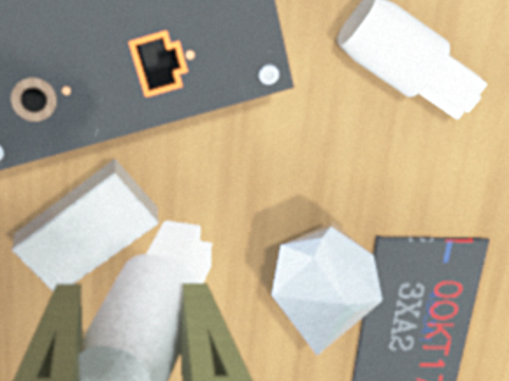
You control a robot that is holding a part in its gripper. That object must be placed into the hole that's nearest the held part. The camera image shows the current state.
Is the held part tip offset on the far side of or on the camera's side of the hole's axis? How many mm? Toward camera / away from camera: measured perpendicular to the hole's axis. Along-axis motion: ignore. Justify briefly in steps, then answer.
Leading end at [182, 249], hole at [155, 64]
Gap along the axis ≈ 78.0 mm
Pushed straight in, it lands at [169, 101]
Its miss has a component of 37.9 px away from the camera
Scale that way ≈ 3.88 px/mm
Offset = 37.9 / 3.88 = 9.8 mm
Answer: far side, 9.8 mm

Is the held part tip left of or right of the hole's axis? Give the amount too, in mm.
right, 2.5 mm

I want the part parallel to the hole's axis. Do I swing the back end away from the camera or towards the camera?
towards

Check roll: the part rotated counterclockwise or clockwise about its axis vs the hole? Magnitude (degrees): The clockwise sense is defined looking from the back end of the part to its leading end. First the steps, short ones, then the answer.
Across its leading end, its midline runs from [159, 245] to [205, 253]
Matched to the hole, that would run from [160, 251] to [204, 247]
So it's rolled about 16° clockwise
Answer: clockwise, 16 deg

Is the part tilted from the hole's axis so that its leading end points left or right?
right

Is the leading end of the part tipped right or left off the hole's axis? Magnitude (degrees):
right, 18 deg

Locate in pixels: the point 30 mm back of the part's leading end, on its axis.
[133, 346]

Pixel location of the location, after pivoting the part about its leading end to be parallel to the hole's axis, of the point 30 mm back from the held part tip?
[190, 338]

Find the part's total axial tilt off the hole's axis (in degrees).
19 deg
